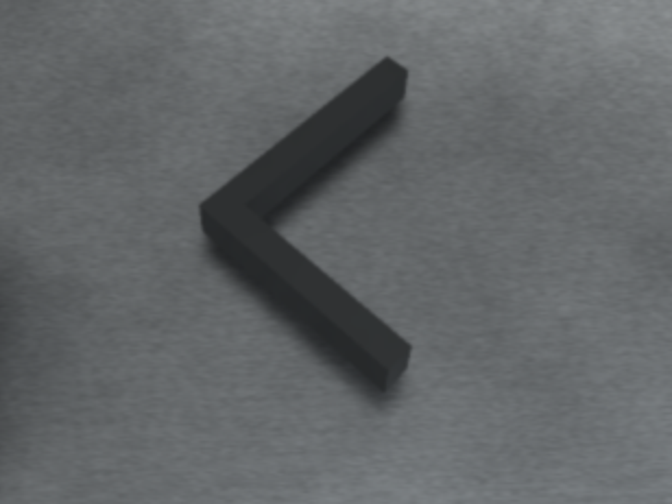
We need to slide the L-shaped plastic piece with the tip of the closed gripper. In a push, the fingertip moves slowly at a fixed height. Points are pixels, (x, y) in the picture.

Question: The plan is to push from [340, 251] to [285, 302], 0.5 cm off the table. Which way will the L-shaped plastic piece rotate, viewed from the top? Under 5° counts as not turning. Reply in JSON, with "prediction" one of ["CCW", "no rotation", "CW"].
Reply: {"prediction": "CW"}
